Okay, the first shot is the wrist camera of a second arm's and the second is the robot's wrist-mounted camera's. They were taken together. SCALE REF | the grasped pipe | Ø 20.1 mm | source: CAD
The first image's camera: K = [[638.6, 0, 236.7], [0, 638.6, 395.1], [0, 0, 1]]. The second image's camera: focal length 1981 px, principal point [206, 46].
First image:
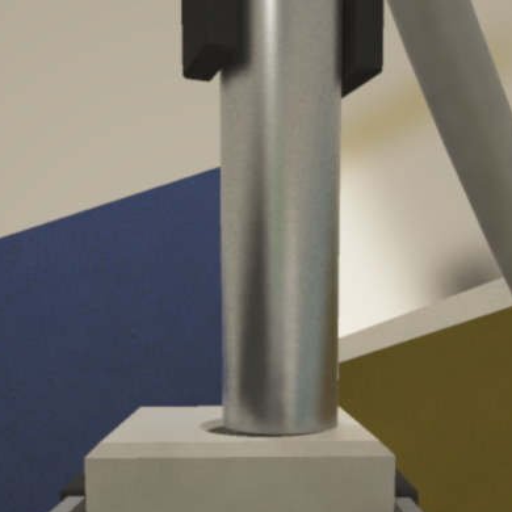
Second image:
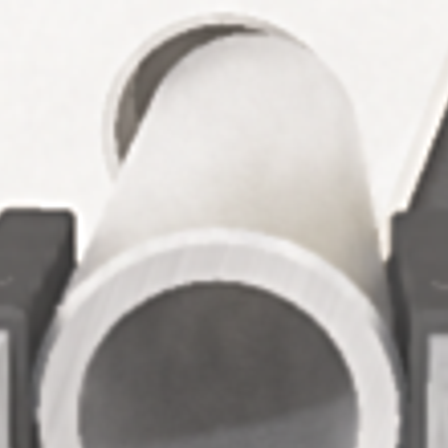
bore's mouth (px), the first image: [264, 425]
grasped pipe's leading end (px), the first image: [280, 424]
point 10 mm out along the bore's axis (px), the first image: [264, 368]
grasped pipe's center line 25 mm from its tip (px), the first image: [280, 279]
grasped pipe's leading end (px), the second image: [252, 139]
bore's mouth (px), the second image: [222, 134]
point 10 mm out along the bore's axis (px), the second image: [218, 153]
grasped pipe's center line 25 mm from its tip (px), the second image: [245, 194]
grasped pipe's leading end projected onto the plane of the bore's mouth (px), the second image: [252, 139]
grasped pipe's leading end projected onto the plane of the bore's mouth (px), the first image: [280, 424]
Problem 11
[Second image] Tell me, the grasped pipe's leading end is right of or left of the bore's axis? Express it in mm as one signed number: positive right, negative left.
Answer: +2.8
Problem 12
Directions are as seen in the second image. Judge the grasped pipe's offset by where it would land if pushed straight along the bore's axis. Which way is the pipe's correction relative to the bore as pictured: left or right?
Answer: Left
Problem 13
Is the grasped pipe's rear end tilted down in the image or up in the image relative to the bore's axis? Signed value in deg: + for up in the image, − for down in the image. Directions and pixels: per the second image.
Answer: 0.0
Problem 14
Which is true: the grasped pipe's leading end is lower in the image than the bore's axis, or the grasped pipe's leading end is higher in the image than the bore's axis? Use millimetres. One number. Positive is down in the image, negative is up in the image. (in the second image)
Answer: +0.5
